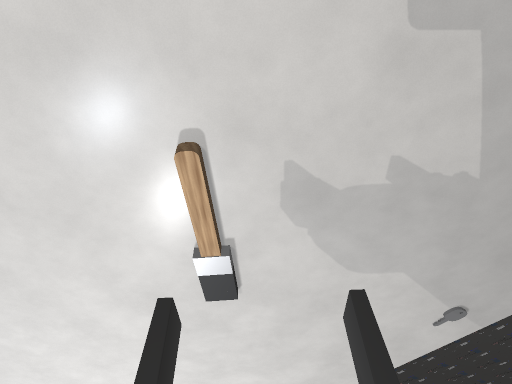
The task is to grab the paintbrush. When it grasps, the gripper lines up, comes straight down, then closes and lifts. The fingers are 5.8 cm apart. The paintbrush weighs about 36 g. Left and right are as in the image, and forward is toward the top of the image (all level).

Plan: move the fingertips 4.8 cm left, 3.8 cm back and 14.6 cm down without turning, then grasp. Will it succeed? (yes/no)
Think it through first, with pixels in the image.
Open fingertips: (148, 161) and (227, 158)
Their height above the table: 0.5 cm
Way in: clear.
The fingers overlap it by 0.7 cm from their tips.
Width at the pads: 1.8 cm
Once gripped, the pads press on it head-on.
Weight: about 36 g
Center of mass: (210, 245), 9.3 cm horizontally from the middle of where it's gripped
The pads can hold that.
Answer: yes

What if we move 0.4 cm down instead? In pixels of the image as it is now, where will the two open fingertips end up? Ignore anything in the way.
(179, 301) and (343, 294)

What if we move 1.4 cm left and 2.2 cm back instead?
(149, 344) and (300, 337)
